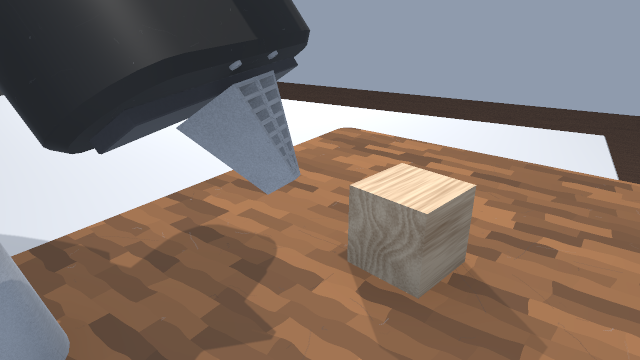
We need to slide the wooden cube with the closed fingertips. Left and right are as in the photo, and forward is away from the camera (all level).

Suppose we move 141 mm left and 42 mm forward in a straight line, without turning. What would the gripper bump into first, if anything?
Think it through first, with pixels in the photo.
Path of the gripper's tip: [284, 184] to [30, 154]
Height above the table: 90 mm to 90 mm
Nothing is in the way.
Answer: Nothing
